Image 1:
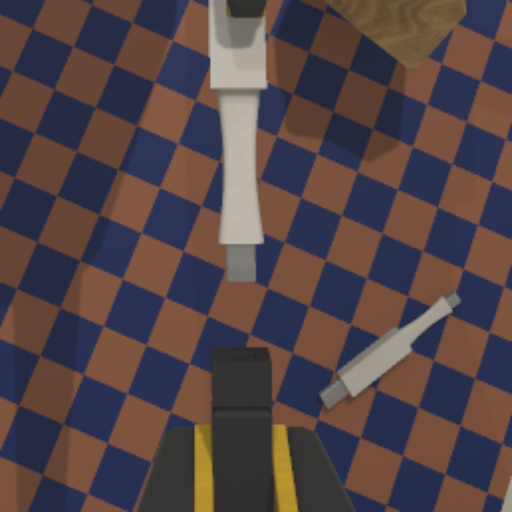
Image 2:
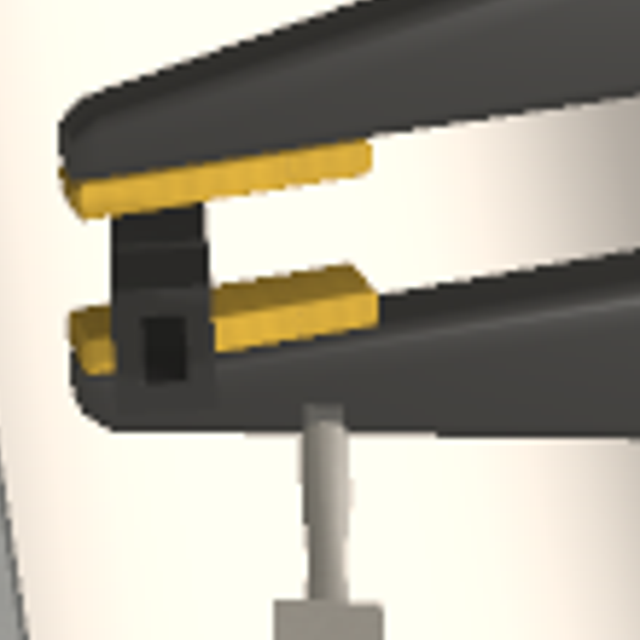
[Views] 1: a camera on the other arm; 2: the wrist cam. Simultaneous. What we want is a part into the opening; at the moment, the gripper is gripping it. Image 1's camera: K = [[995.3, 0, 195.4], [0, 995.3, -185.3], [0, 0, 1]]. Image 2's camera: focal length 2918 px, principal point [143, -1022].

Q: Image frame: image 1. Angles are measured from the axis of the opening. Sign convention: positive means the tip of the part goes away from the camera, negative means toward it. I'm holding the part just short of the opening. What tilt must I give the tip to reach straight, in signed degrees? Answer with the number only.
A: 4

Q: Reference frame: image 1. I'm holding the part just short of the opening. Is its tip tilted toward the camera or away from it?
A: Toward the camera.

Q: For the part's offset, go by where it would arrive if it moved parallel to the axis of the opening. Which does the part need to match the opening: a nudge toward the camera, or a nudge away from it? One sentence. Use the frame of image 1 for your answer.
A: It needs a nudge away from the camera.

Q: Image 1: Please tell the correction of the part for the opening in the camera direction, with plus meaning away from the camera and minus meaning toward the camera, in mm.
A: +9.6 mm
